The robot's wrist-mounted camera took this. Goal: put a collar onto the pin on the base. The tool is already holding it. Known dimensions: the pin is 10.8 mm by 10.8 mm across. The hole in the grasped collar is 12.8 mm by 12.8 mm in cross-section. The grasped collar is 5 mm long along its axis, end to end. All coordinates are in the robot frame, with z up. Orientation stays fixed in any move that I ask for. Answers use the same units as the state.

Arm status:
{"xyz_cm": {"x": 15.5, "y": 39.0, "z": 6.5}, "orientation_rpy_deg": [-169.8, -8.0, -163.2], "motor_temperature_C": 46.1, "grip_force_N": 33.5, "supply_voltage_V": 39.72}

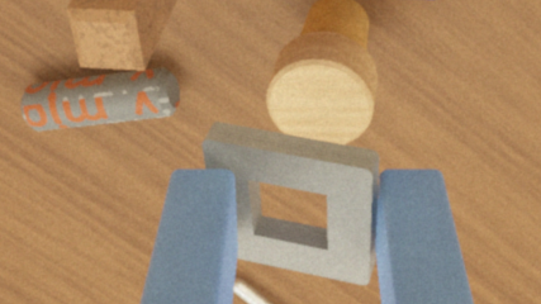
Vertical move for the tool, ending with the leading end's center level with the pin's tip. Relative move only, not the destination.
{"x": 0.0, "y": 0.0, "z": -0.8}

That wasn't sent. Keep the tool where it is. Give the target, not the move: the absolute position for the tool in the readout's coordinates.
{"x": 15.5, "y": 39.0, "z": 6.5}
